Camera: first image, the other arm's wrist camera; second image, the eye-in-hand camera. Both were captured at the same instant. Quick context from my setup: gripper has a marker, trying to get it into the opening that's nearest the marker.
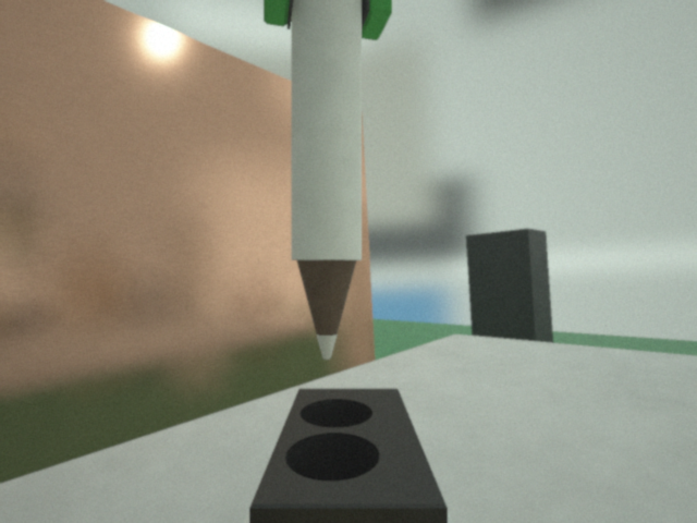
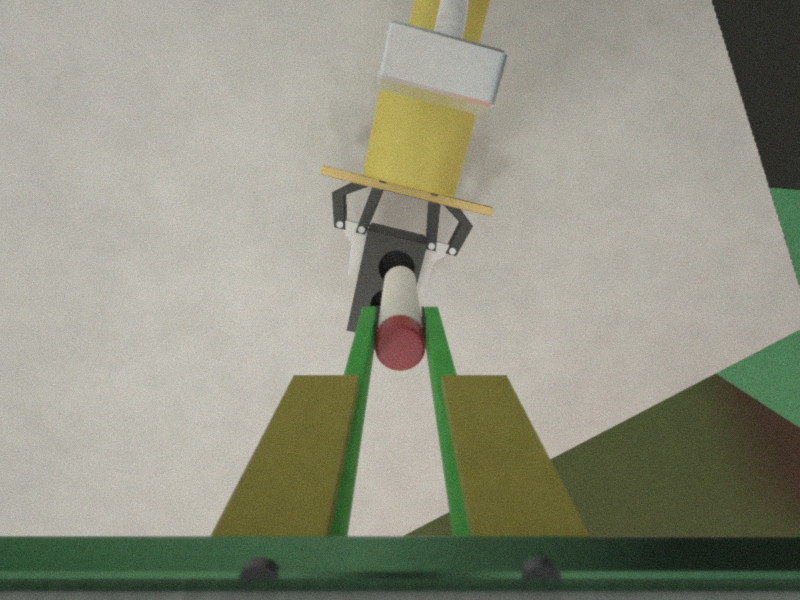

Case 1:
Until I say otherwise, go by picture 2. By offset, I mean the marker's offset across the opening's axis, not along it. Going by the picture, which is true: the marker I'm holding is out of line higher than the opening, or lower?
higher
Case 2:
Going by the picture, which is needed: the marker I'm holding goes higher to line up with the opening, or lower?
lower
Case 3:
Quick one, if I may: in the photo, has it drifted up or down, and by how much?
Up, 4.4 mm
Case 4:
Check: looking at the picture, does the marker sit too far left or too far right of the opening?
Too far right
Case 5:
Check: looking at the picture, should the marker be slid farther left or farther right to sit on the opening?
Farther left
